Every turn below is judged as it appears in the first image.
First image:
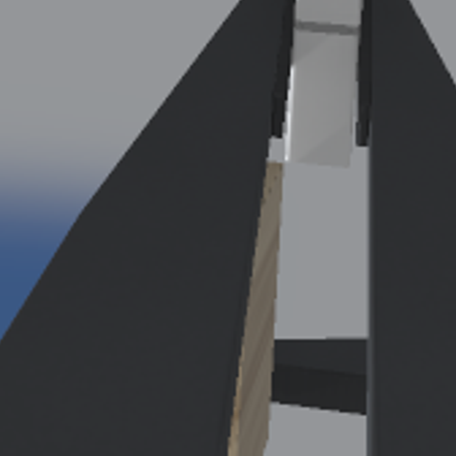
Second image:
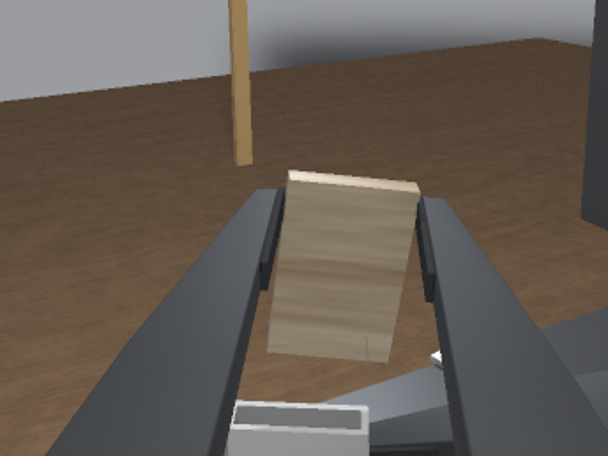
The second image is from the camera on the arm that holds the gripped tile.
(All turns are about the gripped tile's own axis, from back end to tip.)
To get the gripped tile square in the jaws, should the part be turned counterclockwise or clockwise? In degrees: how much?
counterclockwise, 6.2°

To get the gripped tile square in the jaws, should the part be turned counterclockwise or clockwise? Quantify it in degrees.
counterclockwise, 6.2°
